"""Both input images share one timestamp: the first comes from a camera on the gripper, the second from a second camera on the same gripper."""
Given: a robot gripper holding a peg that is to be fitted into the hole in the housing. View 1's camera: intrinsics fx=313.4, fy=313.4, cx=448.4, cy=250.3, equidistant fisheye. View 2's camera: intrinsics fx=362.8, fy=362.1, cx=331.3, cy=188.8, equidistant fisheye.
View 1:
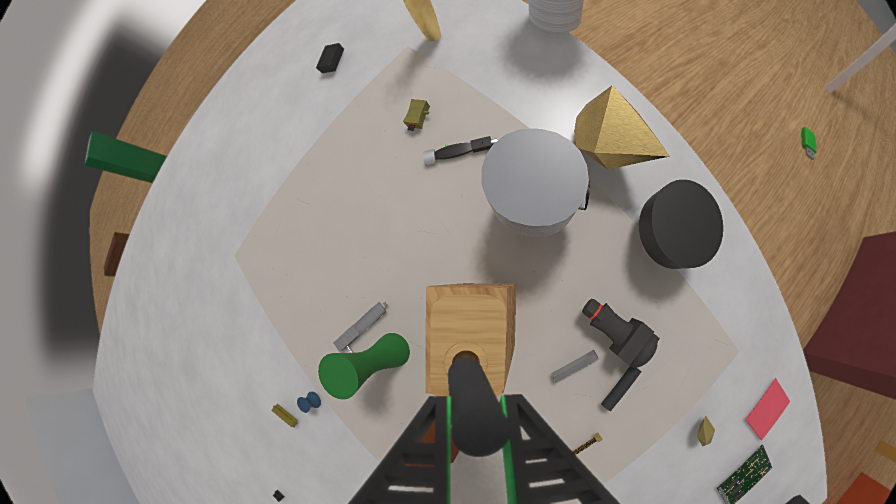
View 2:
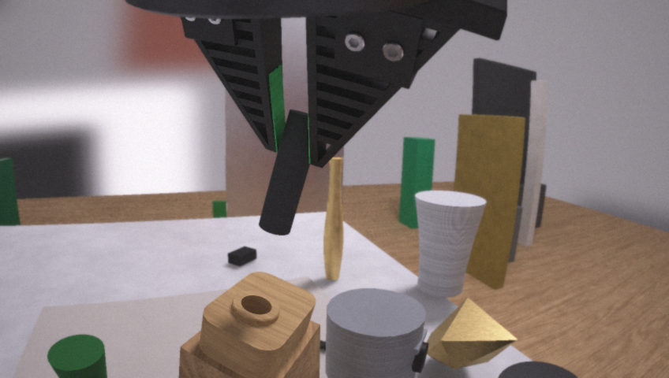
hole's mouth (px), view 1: [465, 363]
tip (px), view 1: [465, 374]
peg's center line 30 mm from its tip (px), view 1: [476, 416]
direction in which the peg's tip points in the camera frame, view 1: [-0.02, 0.10, 0.99]
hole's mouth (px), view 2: [256, 304]
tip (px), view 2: [274, 227]
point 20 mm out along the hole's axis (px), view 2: [267, 255]
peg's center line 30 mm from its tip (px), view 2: [299, 139]
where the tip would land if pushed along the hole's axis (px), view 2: [258, 296]
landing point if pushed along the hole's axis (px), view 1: [461, 352]
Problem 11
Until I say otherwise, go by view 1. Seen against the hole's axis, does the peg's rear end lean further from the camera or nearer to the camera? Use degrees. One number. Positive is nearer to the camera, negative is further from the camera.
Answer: 1
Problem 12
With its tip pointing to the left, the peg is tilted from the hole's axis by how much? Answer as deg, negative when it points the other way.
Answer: 1
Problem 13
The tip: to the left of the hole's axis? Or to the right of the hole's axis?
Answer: left
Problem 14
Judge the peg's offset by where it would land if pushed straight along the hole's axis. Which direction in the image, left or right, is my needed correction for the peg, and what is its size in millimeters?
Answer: Right, 0.8 mm
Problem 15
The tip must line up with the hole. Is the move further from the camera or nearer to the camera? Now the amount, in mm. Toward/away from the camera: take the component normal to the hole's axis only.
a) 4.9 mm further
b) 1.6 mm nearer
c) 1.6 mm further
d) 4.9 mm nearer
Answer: a
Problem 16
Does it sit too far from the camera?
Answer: No.
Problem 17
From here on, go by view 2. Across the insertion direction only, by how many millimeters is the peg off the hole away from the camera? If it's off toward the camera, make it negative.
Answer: +4.9 mm
